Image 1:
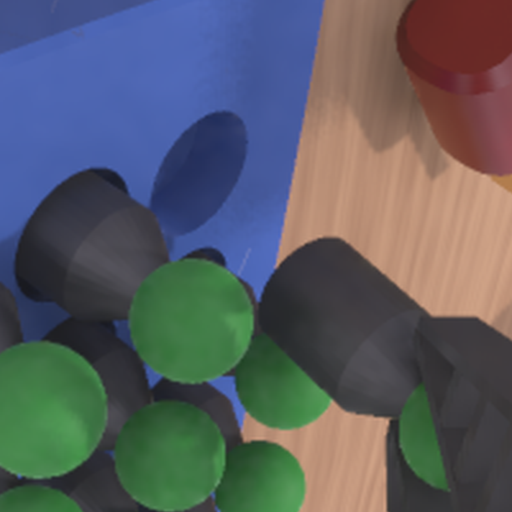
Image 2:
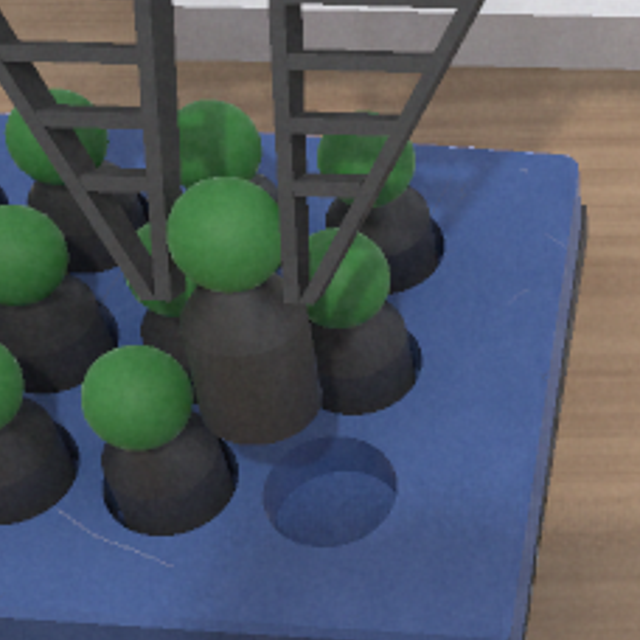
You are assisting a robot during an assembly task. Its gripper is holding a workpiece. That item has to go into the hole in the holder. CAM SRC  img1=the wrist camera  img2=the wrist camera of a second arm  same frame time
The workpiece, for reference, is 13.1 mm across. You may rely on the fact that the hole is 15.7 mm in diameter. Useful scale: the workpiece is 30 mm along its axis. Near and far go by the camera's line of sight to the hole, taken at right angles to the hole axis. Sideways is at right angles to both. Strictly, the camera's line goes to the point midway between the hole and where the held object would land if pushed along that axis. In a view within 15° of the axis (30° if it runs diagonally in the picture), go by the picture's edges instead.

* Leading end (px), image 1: (303, 285)
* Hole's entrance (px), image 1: (200, 174)
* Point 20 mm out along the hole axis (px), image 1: (340, 263)
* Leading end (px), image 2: (262, 406)
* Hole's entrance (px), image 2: (330, 490)
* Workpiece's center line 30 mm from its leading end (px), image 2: (218, 190)
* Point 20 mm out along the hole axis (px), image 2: (302, 391)
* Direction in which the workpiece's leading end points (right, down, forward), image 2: [-0.06, 0.70, 0.71]
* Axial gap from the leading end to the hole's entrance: 0.0163 m
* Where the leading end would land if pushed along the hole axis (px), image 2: (287, 486)
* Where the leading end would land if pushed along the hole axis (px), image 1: (193, 213)

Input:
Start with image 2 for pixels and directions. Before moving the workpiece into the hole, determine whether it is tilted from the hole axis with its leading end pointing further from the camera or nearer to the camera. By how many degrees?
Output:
Nearer, 10 degrees

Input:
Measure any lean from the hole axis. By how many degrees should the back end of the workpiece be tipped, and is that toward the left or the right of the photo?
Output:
4°, toward the left.

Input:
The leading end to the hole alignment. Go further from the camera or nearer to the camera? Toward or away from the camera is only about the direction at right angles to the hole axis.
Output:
Nearer

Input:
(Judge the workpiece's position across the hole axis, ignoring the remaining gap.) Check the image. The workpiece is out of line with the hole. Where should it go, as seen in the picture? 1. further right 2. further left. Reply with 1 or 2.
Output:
1

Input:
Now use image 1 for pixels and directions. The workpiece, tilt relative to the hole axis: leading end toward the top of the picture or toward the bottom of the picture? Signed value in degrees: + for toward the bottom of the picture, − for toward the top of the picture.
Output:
-7

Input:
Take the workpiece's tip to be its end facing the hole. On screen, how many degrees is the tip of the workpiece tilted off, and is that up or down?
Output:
7°, up

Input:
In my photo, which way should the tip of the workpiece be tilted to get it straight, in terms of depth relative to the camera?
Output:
Toward the camera
